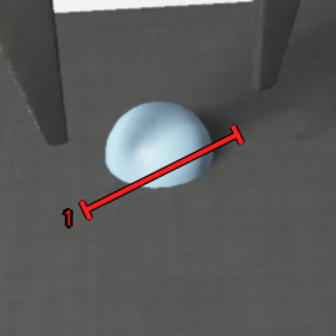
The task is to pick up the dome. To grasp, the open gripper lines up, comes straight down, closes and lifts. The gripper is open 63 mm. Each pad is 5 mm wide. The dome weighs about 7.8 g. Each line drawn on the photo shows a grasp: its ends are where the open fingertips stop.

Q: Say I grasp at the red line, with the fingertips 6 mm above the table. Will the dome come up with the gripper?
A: No
